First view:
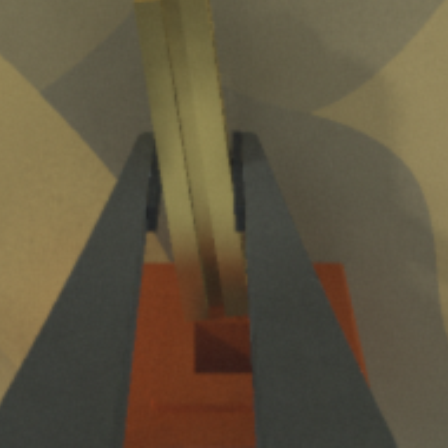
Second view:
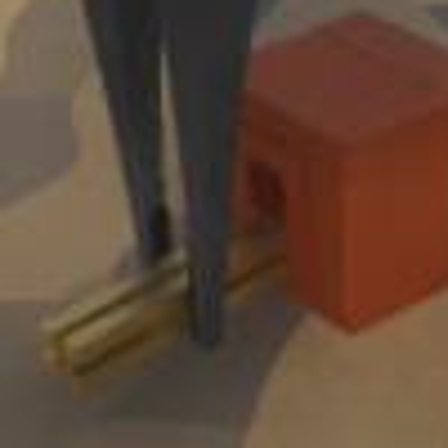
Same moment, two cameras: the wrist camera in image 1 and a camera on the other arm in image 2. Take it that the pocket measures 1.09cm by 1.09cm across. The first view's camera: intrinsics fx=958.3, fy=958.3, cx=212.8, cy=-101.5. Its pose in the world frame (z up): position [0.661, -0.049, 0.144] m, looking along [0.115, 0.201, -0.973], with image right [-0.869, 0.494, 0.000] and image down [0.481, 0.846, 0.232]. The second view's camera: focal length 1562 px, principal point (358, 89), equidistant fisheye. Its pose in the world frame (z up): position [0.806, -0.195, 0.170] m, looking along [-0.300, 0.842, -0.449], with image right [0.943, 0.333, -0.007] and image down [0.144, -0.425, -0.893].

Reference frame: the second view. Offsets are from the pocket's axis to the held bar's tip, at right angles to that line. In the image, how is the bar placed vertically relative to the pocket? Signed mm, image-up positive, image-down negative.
-9.5 mm
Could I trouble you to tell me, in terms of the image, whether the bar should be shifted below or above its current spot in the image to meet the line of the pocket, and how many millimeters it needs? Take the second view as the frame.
Above, 9.5 mm
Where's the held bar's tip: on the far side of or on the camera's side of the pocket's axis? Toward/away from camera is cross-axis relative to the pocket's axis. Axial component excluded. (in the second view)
far side
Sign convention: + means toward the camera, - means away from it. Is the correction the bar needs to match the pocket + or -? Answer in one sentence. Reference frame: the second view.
The correction is +.
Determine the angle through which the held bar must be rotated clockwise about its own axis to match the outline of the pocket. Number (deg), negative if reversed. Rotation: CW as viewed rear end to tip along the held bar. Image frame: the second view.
0
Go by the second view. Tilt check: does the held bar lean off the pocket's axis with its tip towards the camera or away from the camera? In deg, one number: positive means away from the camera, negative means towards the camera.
6
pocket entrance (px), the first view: (231, 347)
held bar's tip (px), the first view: (216, 297)
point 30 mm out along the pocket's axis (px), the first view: (232, 159)
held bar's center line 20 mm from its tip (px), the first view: (199, 182)
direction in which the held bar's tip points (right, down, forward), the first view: [0.13, 0.96, 0.23]
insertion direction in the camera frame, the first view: [0.00, 0.97, 0.23]
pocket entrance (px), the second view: (265, 189)
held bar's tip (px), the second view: (270, 242)
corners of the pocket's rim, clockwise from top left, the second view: (246, 152), (282, 174), (284, 225), (248, 202)
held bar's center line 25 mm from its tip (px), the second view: (173, 297)
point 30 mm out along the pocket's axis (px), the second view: (131, 245)
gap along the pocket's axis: 0.8 mm
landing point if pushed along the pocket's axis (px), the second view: (274, 240)
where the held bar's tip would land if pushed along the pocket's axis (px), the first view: (216, 301)
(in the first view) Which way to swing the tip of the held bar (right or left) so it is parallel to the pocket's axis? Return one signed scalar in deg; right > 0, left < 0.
-7
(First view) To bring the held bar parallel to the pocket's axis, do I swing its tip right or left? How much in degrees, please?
7 deg left
